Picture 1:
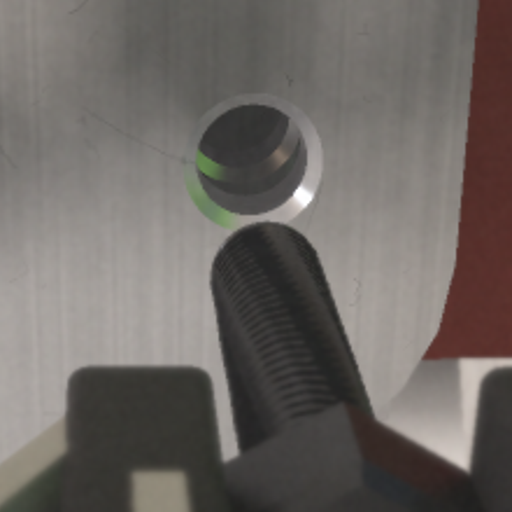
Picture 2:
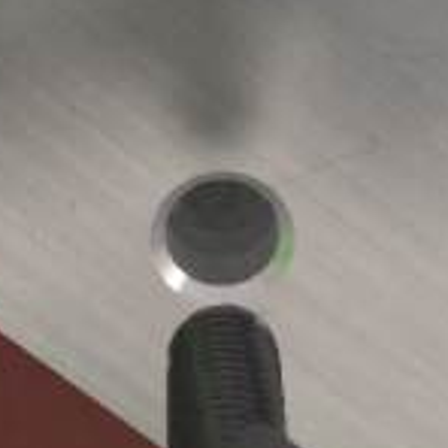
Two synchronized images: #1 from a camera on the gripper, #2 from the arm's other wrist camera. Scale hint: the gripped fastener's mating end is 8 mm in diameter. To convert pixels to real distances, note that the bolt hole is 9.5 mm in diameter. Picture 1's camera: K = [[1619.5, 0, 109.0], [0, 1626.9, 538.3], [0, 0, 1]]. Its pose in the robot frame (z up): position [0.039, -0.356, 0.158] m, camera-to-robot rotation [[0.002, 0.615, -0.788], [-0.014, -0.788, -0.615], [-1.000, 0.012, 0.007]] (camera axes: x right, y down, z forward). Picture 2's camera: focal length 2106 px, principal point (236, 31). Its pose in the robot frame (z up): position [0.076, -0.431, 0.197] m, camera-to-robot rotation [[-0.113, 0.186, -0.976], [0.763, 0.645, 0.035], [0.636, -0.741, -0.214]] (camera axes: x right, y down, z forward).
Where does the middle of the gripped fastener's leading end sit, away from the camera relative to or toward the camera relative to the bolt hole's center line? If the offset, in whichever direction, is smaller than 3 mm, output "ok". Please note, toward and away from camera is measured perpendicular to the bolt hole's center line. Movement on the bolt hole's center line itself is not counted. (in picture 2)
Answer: ok

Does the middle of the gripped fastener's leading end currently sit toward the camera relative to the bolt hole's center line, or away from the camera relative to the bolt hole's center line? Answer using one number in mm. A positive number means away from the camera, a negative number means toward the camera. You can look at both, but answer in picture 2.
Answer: -2
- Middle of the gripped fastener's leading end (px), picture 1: (264, 272)
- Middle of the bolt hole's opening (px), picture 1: (252, 164)
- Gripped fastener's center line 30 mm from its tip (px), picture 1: (310, 447)
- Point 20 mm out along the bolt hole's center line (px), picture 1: (273, 235)
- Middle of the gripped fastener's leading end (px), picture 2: (223, 353)
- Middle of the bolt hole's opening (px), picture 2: (222, 239)
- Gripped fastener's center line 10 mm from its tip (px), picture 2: (226, 420)
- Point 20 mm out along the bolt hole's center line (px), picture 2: (227, 347)
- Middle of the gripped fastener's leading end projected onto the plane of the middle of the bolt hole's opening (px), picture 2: (217, 220)
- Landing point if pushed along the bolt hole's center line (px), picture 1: (240, 180)
